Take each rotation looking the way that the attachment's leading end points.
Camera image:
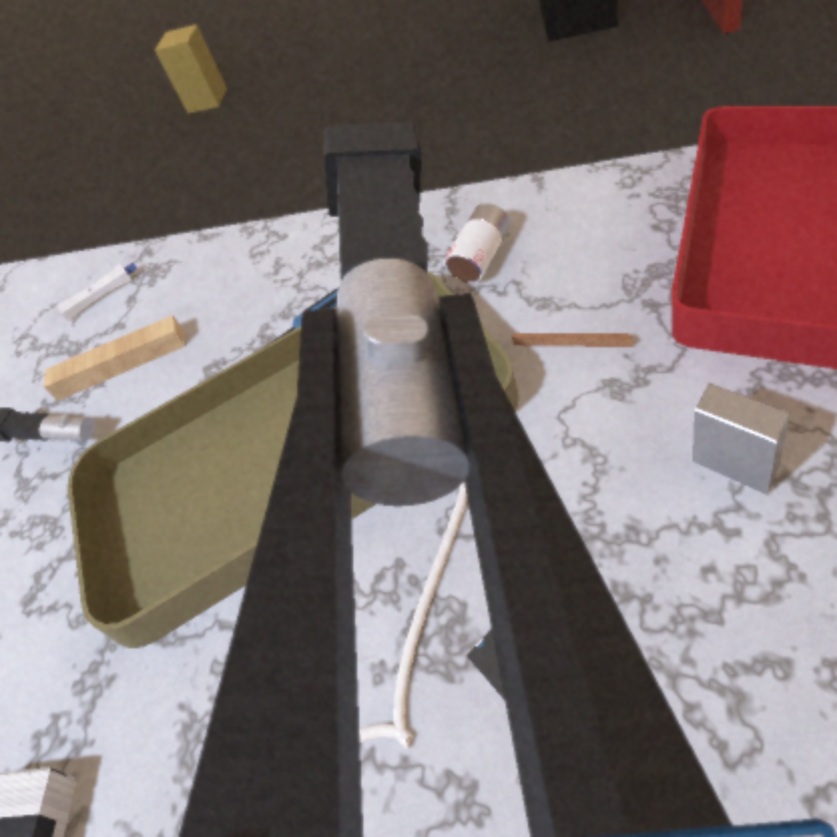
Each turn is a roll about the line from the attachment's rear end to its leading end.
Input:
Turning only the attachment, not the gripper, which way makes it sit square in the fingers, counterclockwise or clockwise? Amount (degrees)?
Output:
Counterclockwise, 5°
